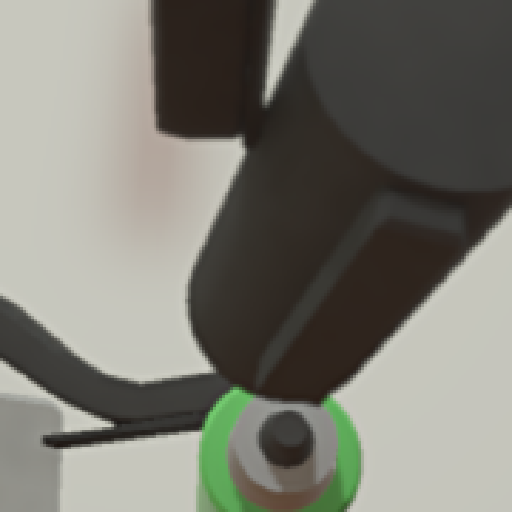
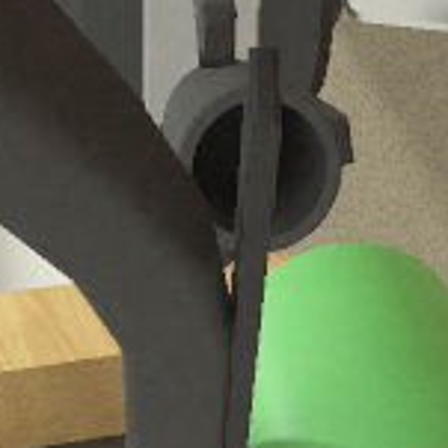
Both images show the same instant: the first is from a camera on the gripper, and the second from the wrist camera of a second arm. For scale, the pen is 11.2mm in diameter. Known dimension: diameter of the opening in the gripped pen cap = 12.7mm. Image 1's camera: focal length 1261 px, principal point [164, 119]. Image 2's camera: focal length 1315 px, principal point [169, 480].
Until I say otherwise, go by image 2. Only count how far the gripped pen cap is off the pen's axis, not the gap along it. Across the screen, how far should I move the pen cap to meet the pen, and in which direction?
3.4 mm to the right
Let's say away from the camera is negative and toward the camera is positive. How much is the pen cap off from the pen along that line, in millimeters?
+3.2 mm
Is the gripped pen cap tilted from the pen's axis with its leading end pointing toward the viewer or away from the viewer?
toward
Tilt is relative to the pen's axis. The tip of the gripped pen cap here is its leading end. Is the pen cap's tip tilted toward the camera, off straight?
Yes.
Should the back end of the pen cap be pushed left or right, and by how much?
Right, 5°
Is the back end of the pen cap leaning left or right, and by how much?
Left, 5°
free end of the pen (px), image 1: [289, 427]
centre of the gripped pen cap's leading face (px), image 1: [281, 308]
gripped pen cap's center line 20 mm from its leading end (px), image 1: [352, 202]
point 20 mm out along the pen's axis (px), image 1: [308, 368]
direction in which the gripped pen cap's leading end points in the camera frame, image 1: [-0.15, 0.48, 0.86]
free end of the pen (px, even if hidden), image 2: [327, 285]
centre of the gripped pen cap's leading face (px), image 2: [259, 171]
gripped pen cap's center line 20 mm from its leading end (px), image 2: [240, 144]
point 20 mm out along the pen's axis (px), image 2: [305, 203]
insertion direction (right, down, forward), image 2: [0.00, 0.51, -0.86]
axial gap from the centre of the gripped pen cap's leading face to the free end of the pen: 22.6 mm
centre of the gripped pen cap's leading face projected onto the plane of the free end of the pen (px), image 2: [276, 259]
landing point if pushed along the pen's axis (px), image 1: [265, 383]
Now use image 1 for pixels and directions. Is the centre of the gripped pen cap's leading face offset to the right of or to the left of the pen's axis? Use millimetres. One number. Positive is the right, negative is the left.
-2.1
